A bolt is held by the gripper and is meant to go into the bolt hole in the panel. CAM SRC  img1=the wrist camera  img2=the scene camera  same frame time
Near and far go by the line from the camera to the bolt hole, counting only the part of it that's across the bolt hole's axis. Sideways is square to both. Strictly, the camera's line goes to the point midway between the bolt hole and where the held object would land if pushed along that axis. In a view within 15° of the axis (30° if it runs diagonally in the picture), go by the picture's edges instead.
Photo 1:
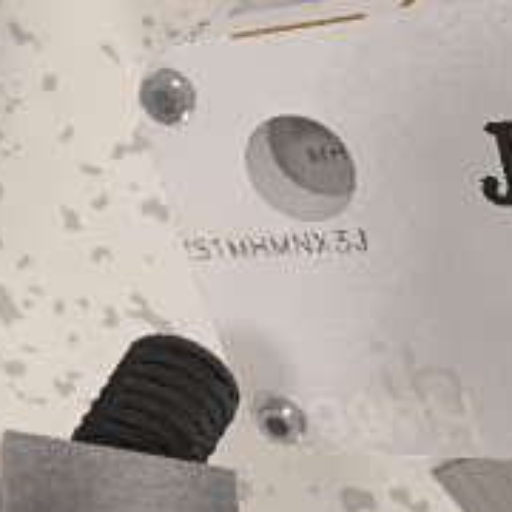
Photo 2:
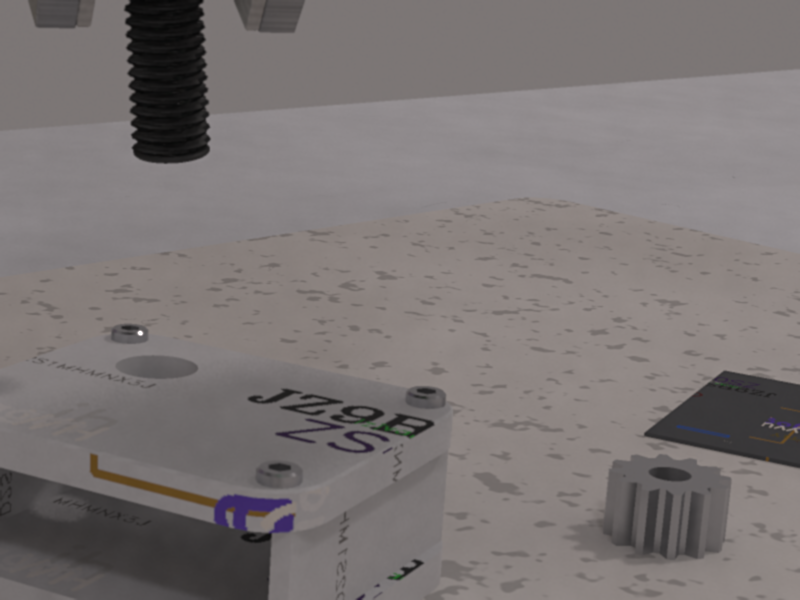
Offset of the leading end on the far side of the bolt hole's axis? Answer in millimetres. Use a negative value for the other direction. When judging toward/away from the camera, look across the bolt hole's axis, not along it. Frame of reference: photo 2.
-4
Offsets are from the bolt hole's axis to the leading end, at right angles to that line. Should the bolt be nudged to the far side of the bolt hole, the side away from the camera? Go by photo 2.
Yes
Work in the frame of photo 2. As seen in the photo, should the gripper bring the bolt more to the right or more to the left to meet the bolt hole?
It should bring it more to the left.
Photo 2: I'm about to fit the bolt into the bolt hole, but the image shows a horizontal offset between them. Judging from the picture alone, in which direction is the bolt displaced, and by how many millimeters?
Right, 1 mm.
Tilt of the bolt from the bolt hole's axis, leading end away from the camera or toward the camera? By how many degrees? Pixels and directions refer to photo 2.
away, 6 deg
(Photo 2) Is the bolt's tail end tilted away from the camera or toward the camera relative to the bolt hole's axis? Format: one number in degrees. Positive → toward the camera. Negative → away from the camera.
6
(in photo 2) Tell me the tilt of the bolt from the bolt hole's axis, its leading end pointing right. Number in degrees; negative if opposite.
5
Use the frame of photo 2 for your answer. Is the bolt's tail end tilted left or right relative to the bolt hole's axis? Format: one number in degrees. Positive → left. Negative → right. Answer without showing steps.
5
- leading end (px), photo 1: (184,377)
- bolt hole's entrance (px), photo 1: (299,169)
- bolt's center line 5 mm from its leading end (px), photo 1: (161,414)
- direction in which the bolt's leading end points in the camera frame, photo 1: [0.48, -0.70, 0.53]
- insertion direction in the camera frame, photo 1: [0.52, -0.60, 0.61]
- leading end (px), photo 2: (171,153)
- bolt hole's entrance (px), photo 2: (157,366)
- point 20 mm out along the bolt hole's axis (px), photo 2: (161,242)
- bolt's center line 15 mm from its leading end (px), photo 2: (166,55)
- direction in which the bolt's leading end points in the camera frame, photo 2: [0.01, 0.93, 0.35]
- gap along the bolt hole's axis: 35 mm
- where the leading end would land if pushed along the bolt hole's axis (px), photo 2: (163,375)
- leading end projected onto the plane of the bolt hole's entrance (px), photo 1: (334,192)
